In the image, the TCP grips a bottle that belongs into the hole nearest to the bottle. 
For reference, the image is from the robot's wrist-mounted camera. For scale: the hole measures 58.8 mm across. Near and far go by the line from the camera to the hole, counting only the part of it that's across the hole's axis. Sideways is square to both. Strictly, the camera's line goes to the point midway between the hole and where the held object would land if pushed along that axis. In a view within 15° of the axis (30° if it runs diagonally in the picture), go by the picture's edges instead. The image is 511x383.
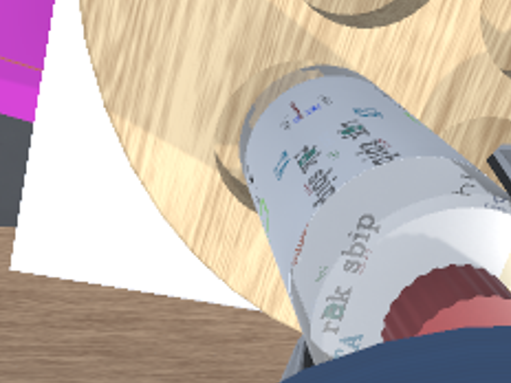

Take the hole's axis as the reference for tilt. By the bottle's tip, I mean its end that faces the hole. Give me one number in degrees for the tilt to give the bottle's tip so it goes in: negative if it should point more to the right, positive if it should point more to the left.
-2.0°
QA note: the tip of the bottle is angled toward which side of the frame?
Left
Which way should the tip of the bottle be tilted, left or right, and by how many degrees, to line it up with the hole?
Right, 2.0 degrees
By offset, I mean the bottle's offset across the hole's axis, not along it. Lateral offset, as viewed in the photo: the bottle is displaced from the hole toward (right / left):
Right
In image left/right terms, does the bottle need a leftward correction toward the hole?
Yes
